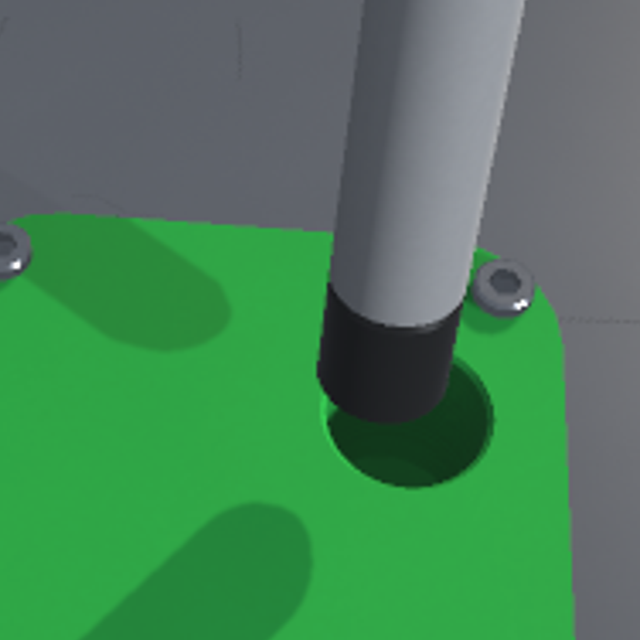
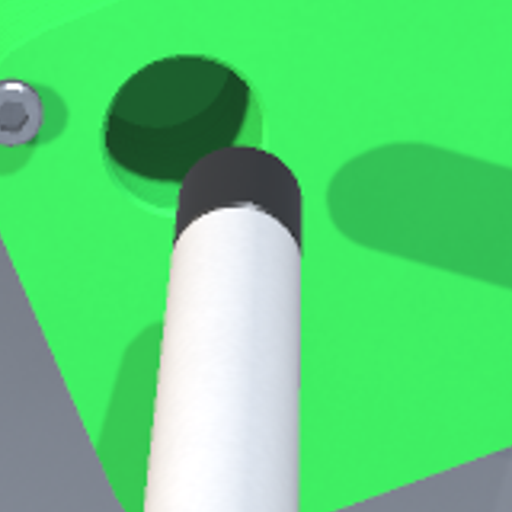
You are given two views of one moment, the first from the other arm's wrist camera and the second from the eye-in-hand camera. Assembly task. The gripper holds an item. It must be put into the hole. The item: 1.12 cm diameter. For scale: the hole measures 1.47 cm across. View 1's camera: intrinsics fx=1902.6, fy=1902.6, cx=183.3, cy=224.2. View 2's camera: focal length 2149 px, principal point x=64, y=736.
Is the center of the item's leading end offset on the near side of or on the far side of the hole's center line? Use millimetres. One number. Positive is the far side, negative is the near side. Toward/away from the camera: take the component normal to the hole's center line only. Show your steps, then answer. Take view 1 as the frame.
View 1: leading end at x=380, y=381, hole at x=407, y=412
View 2: leading end at x=240, y=199, hole at x=185, y=137
Let g be the gap along the axis, d the offset away from view 1's camera, and s the offset to the right in view 1
s ≈ -2.8 mm
In view 1 it looks 2.1 mm out along the axis: 0.51 g + 0.86 d + 0.01 s = 2.1
In view 2 it looks 3.0 mm across the axis (right is positive): -0.99 d + 0.1 s = 3.0
Solving: g = 9.8 mm, d = -3.3 mm
=> -3.3
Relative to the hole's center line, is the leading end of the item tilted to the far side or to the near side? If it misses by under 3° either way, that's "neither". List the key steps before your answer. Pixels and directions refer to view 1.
If it were straight, the item would be seen about 32° from end-on
It's seen about 42° from end-on
Its back end leans 42 - 32 = 10° to the far side, so its leading end points to the near side
=> near side
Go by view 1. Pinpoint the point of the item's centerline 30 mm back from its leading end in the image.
x=424, y=117
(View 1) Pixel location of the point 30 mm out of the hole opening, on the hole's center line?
x=448, y=218
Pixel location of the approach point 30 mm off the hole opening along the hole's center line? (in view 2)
x=228, y=276
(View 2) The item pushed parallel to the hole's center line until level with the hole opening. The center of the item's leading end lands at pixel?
x=225, y=157
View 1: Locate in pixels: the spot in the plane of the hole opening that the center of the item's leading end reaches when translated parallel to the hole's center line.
x=370, y=437
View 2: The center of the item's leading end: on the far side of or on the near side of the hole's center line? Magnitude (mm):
far side, 3.2 mm
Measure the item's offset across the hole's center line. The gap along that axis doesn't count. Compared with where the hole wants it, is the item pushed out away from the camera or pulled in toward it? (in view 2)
Pushed out
